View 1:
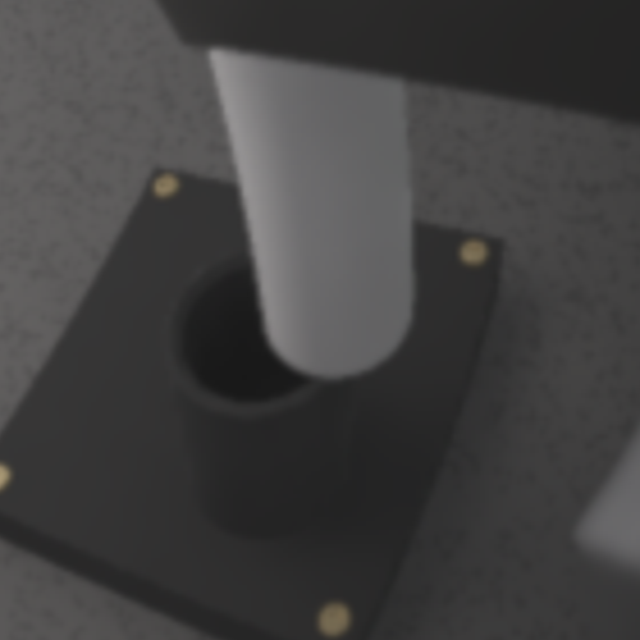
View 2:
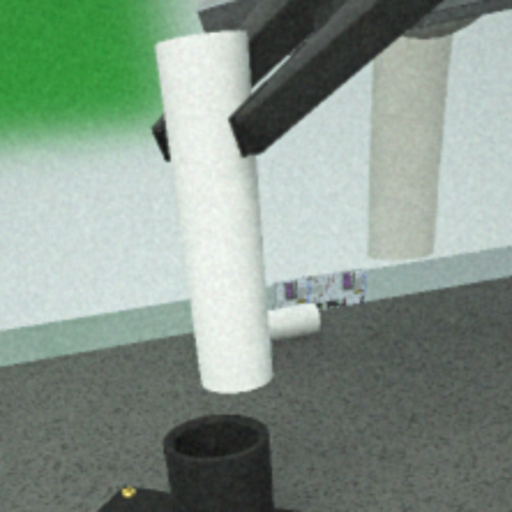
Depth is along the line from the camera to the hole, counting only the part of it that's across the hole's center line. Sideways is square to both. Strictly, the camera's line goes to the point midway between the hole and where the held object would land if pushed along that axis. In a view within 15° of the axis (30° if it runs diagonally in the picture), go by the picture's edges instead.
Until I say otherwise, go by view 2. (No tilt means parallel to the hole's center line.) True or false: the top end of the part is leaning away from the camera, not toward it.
False
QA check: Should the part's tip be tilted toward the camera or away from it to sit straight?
The tip should be tilted 2° toward the camera.
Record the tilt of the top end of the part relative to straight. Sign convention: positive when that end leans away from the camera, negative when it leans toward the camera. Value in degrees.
-2°
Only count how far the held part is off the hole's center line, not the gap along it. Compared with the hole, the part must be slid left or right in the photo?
Left
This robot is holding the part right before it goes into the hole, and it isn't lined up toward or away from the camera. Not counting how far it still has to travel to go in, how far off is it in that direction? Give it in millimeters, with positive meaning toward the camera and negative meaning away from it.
-12 mm
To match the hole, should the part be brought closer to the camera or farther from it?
Closer
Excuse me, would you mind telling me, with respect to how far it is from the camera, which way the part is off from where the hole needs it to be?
Too far from the camera
